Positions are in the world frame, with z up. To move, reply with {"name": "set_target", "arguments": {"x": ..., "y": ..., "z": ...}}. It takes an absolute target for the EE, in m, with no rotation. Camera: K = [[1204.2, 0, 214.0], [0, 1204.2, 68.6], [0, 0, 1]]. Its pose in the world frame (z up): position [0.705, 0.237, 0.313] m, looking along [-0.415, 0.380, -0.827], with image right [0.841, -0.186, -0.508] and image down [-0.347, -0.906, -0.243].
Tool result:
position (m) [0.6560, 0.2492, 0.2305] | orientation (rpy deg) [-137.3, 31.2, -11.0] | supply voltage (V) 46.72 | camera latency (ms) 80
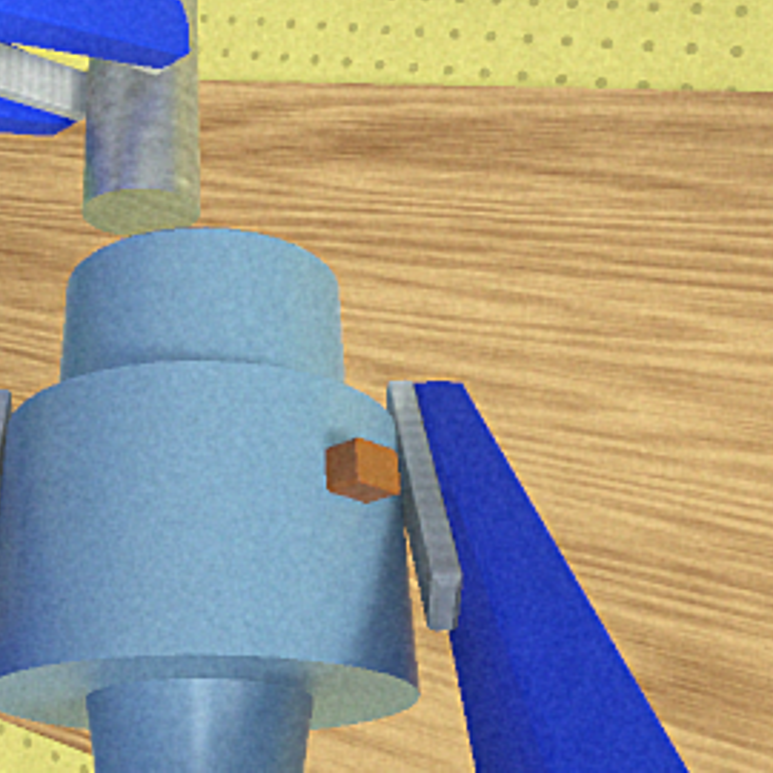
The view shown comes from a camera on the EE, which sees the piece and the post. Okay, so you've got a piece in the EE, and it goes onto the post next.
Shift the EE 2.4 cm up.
{"name": "set_target", "arguments": {"x": 0.6560, "y": 0.2492, "z": 0.2545}}
